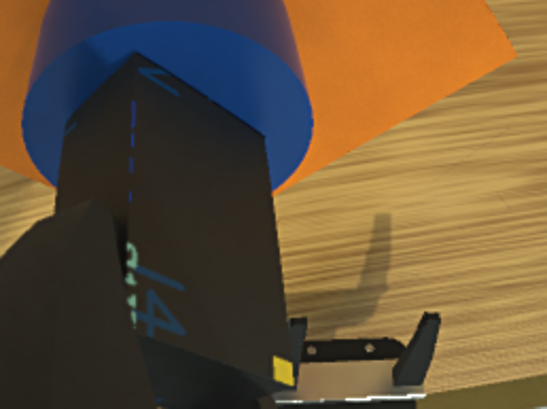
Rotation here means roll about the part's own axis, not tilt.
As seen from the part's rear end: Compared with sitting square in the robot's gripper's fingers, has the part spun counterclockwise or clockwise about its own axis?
Counterclockwise
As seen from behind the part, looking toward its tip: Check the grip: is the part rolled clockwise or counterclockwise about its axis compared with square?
Counterclockwise
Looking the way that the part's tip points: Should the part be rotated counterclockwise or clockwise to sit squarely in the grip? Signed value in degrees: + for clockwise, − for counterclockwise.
19.1
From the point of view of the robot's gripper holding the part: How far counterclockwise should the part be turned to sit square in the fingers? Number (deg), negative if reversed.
-19.1
